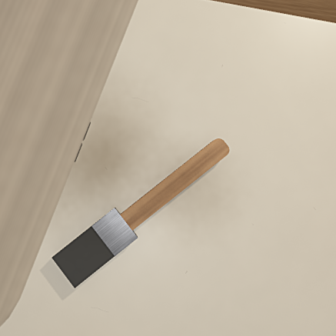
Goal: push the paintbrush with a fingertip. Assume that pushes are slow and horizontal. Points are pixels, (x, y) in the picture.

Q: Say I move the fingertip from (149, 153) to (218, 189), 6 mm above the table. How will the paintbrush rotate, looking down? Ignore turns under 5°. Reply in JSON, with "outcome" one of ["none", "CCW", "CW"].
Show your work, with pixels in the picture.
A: In the picture, it goes mostly right.
The center of mass is at (133, 216).
The push's line passes above the center of mass.
Pushing right, above the center of mass, turns it clockwise.
Answer: {"outcome": "CW"}
